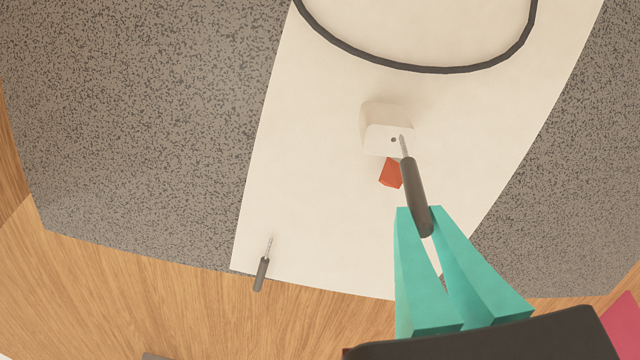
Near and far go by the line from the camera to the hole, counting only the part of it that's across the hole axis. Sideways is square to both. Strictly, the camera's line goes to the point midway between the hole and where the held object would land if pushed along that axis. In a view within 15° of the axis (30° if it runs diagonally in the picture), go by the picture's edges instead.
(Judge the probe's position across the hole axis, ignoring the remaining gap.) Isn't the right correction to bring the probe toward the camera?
No
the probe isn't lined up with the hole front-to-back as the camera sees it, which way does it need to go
back, away from the camera
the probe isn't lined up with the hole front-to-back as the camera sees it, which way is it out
forward, toward the camera
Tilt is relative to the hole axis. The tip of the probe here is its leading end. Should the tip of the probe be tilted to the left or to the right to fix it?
The tip should be tilted to the left.
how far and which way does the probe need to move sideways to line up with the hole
6 mm left
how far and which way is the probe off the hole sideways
6 mm right
